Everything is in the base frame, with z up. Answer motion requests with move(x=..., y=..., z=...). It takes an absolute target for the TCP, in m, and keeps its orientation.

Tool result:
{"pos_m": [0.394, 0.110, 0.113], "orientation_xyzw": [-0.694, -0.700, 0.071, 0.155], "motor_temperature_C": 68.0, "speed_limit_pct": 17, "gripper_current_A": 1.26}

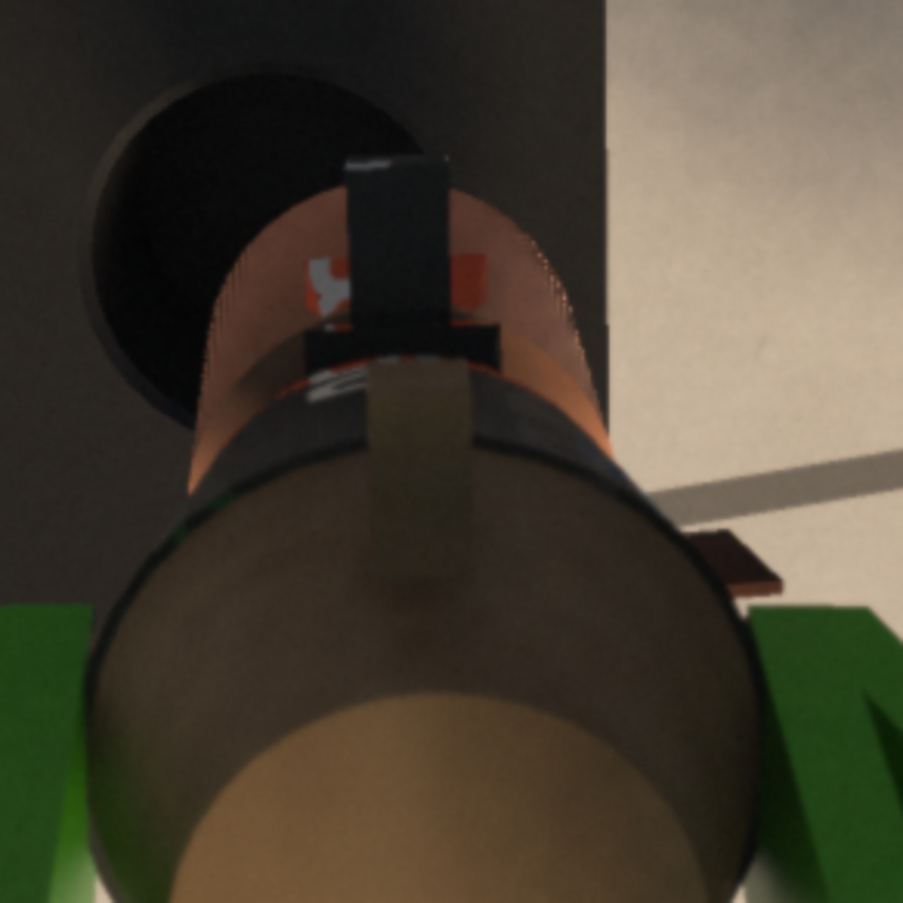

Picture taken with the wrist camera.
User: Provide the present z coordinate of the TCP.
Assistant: 0.113 m
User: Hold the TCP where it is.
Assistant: move(x=0.394, y=0.110, z=0.113)
